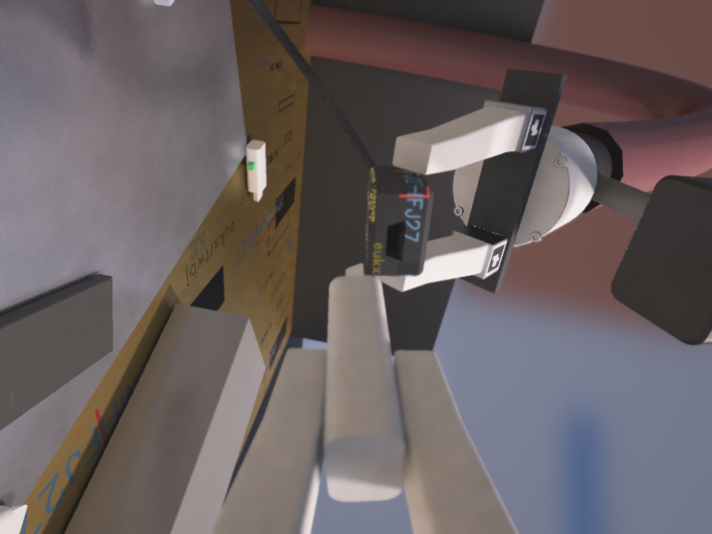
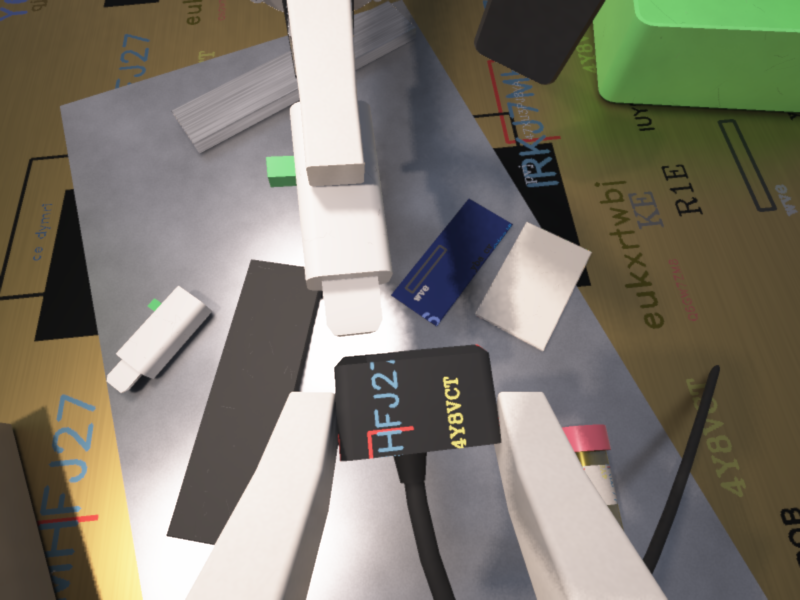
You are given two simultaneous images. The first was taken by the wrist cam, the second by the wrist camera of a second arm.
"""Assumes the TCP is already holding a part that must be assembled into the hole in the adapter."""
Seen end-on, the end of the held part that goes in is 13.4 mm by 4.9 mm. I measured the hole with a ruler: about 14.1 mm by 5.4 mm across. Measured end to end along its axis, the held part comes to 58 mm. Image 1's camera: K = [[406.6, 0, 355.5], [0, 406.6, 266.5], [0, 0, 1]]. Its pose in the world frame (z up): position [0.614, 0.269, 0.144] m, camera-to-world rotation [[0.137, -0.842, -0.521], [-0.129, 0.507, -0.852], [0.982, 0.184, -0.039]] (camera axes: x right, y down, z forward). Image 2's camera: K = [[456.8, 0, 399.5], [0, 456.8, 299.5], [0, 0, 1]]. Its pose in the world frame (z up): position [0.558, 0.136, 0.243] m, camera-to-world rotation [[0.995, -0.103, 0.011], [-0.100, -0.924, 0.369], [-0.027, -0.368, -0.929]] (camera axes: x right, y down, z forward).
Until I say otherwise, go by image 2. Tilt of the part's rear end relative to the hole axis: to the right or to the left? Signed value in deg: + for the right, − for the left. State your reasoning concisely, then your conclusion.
Tip at [355, 334]
30 mm back along its center line: [342, 217]
If it were straight, that would be at [346, 218]
The difference has a component of 3.8 px to the left
At about 3.97 px/mm, that's 3.8 / 3.97 = 1.0 mm
Its rear end leans asin(1.0 / 30) = 2° that way, so its tip points to the right
Answer: -2

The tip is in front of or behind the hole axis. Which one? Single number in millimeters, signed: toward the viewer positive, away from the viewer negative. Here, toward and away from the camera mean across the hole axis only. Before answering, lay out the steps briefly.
Image 2: tip at [355, 334], hole at [399, 356]
Image 1: tip at [354, 278], hole at [395, 241]
Let g be the gap along the axis, d the offset away from image 2's camera, and s the offset to the right in image 2
s ≈ -9.4 mm
In image 2 it looks 6.2 mm out along the axis: 0.99 g - 0.12 d - 0.01 s = 6.2
In image 1 it looks -13.8 mm across the axis (right is positive): -0.96 d + 0.29 s = -13.8
Solving: g = 7.6 mm, d = 11.5 mm
Answer: -11.5

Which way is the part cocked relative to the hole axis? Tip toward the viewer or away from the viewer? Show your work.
Tip at [355, 334]
30 mm back along its center line: [342, 217]
If it were straight, that would be at [346, 218]
The difference has a component of 1.7 px toward the viewer
At about 1.69 px/mm, that's 1.7 / 1.69 = 1.0 mm
Its rear end leans asin(1.0 / 30) = 2° that way, so its tip points away from the viewer
Answer: away

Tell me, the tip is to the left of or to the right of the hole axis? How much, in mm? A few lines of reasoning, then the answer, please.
Tip at [355, 334], hole at [399, 356]
Gap along the axis ≈ 7.6 mm
Pushed straight in, it lands at [358, 366]
Its miss has a component of 42.4 px to the left
Scale that way ≈ 4.5 px/mm
Offset = 42.4 / 4.5 = 9.4 mm
Answer: left, 9.4 mm
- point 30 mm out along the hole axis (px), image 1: [406, 301]
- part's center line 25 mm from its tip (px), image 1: [357, 338]
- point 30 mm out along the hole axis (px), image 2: [386, 224]
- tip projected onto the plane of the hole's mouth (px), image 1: [354, 265]

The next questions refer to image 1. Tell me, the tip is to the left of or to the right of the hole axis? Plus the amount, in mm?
left, 13.0 mm
